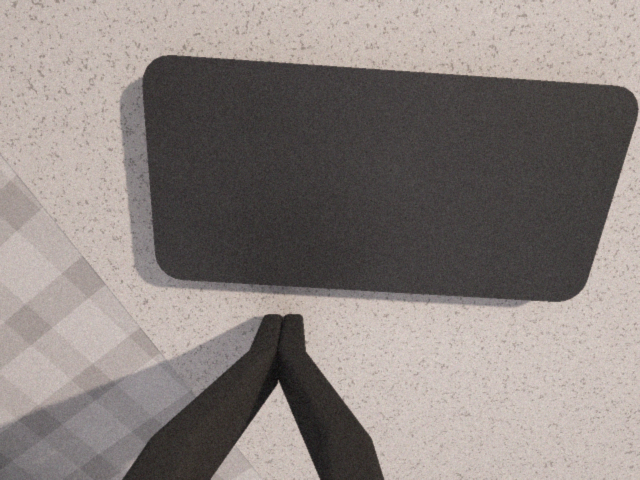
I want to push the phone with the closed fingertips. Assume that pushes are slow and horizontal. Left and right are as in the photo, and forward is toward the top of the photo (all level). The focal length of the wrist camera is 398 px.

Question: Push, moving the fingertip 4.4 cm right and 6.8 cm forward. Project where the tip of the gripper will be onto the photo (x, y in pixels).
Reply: (404, 160)

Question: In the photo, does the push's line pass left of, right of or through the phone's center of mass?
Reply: Through it

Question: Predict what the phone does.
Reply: It slides along with almost no turn.

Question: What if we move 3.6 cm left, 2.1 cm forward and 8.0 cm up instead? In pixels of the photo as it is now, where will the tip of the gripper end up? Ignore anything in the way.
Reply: (58, 465)
